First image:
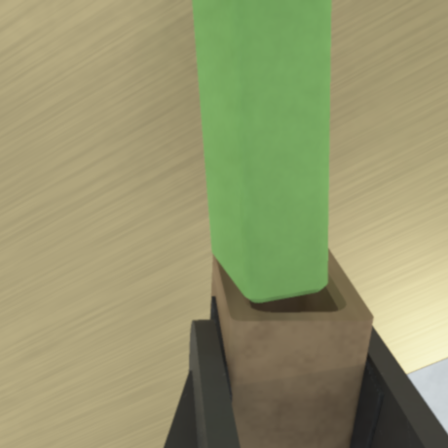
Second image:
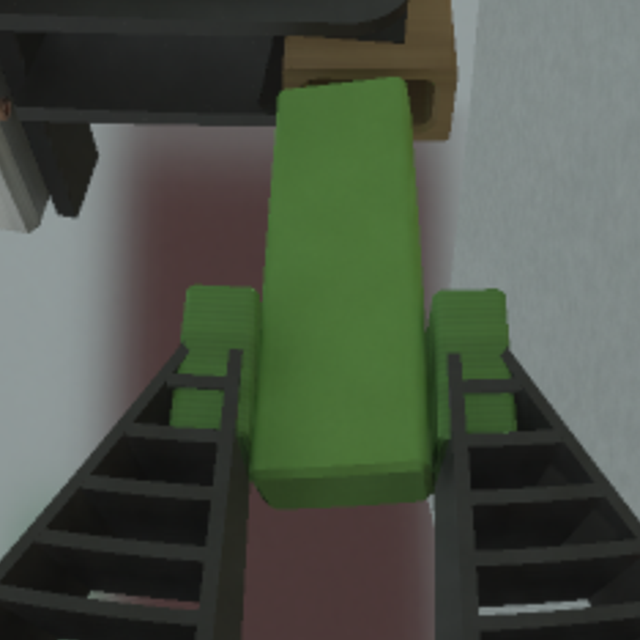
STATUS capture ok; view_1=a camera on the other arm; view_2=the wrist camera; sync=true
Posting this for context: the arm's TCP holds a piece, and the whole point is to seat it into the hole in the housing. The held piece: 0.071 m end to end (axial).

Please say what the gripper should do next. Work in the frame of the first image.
Tilt the piece's back end 7° right, pivoting on its tip. Twist it 9° clockwise, as seen from its back end. Shift the piece 3 mm right and 5 mm away from the camera. Then slide it straight in.
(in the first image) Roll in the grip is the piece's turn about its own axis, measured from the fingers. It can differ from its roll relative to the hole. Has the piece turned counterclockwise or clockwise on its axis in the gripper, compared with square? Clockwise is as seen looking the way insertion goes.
counterclockwise
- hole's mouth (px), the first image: [284, 277]
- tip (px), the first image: [265, 271]
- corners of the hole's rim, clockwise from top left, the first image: [235, 251], [309, 250], [343, 309], [254, 309]
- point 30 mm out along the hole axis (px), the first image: [306, 72]
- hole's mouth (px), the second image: [369, 107]
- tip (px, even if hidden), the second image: [345, 104]
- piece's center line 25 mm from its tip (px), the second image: [345, 215]
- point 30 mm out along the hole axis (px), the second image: [369, 252]
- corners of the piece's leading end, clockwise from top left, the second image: [283, 90], [399, 76], [406, 118], [294, 130]
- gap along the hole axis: 3 mm
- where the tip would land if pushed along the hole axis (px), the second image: [345, 92]
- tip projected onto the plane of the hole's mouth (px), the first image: [263, 288]
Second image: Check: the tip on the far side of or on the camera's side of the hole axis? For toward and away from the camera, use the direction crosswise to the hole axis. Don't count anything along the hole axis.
camera's side
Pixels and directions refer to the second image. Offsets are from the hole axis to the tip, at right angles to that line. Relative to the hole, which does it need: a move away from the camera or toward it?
away
